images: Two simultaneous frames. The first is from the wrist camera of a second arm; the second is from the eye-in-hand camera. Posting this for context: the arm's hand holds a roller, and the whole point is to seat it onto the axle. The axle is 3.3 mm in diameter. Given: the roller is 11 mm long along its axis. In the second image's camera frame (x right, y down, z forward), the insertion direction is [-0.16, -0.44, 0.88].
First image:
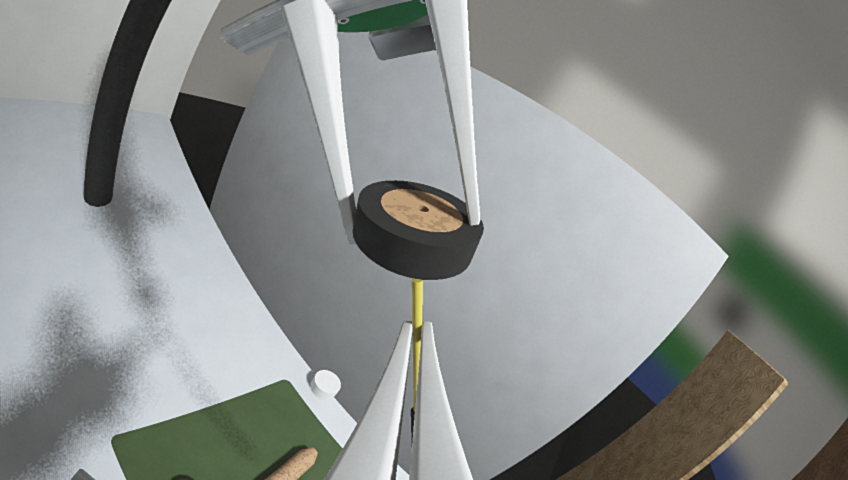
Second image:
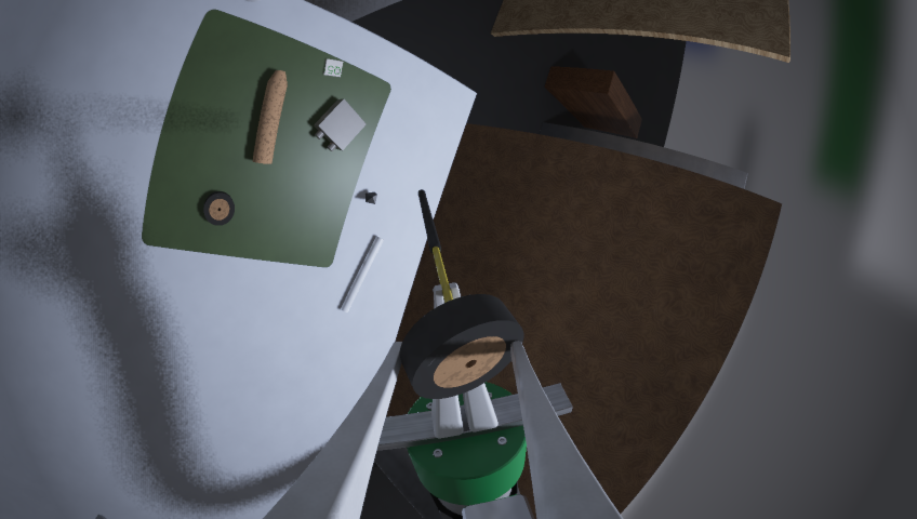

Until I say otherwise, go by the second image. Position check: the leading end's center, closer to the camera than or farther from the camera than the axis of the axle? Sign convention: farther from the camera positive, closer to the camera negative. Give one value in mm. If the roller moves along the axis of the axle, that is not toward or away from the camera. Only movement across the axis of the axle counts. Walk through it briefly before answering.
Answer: The second image: leading end at (454, 335), axle at (452, 316)
The first image: leading end at (412, 241), axle at (416, 280)
Let g be the gap along the axis, d the offset away from the second image's camera, and s the offset to the right in the second image
s ≈ -1.1 mm
In the second image it looks 6.1 mm out along the axis: 0.6 g + 0.8 d + 0.01 s = 6.1
In the first image it looks 11.9 mm out along the axis: 0.92 g - 0.39 d + 0.01 s = 11.9
Solving: g = 12.3 mm, d = -1.6 mm
=> -1.6
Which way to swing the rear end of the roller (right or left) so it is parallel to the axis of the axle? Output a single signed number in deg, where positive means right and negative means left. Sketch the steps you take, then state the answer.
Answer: Leading end at (454, 335)
10 mm back along its center line: (468, 360)
If it were straight, that would be at (459, 357)
The difference has a component of 8.1 px right
At about 3.39 px/mm, that's 8.1 / 3.39 = 2.4 mm
Its rear end leans asin(2.4 / 10) = 14° that way, so its leading end points left
=> -14
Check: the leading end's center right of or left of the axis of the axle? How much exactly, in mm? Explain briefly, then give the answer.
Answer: Leading end at (454, 335), axle at (452, 316)
Gap along the axis ≈ 12.3 mm
Pushed straight on, it lands at (448, 313)
Its miss has a component of 3.3 px left
Scale that way ≈ 2.9 px/mm
Offset = 3.3 / 2.9 = 1.1 mm
=> 1.1 mm left
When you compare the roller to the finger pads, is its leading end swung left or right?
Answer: left
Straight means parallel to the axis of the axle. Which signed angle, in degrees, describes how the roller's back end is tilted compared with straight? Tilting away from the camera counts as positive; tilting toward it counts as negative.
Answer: +18°
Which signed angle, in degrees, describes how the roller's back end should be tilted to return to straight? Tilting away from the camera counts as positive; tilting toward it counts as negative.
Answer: -18°
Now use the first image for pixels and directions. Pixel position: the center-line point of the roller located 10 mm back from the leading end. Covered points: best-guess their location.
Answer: (421, 212)
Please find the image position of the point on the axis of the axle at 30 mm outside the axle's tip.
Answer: (416, 182)
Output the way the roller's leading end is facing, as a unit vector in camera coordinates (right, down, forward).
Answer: [-0.26, 0.82, 0.52]
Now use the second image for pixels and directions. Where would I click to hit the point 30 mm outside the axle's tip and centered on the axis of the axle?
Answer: (469, 378)
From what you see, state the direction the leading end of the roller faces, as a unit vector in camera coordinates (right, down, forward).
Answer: [-0.44, -0.60, 0.67]
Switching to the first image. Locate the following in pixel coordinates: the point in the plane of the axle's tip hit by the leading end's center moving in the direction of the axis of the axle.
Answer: (413, 278)
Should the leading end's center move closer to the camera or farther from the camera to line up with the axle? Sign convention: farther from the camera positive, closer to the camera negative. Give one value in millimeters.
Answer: -1.5
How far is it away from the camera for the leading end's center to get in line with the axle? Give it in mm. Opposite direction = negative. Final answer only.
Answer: -1.5
